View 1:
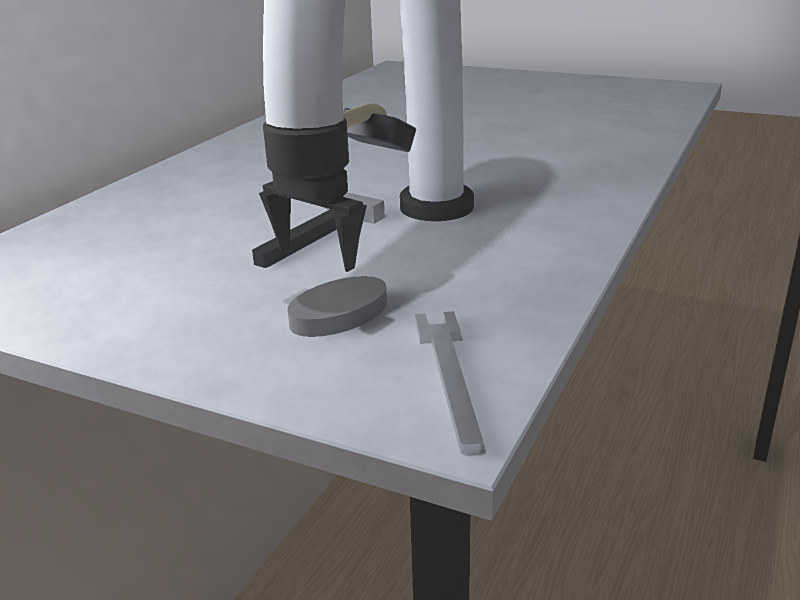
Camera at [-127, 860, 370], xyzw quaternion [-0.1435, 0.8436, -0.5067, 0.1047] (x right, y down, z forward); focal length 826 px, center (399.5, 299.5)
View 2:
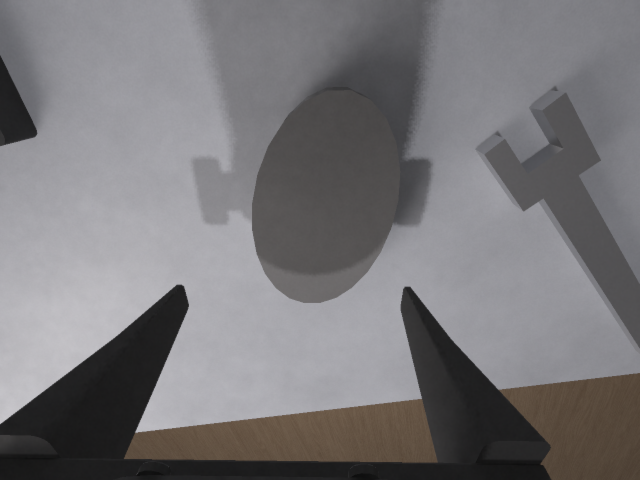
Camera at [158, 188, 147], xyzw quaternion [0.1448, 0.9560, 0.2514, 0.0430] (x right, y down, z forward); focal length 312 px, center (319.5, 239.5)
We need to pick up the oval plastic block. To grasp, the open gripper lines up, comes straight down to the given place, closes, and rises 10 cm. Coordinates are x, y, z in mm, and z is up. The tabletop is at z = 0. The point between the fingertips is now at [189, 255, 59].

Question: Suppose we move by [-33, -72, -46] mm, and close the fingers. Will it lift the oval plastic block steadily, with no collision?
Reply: No

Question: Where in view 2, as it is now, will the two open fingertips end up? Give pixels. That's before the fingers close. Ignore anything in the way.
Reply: [216, 46] and [429, 46]

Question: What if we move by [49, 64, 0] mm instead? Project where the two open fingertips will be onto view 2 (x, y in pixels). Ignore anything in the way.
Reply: [163, 417] and [324, 418]

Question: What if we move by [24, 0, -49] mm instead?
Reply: [181, 243] and [334, 244]
